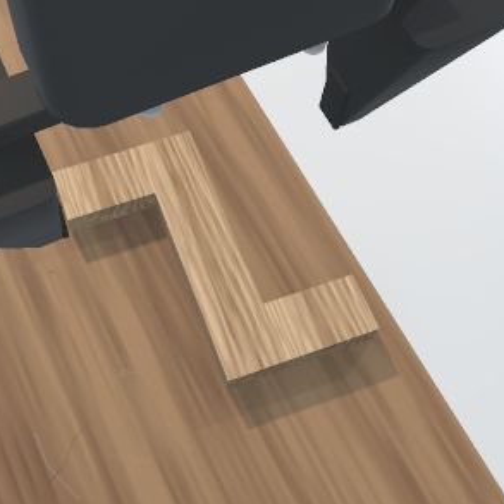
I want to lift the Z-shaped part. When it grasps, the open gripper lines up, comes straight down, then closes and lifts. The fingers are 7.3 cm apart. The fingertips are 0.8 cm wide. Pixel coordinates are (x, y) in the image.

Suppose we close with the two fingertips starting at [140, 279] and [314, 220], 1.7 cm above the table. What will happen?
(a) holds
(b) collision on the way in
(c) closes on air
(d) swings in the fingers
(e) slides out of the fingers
c
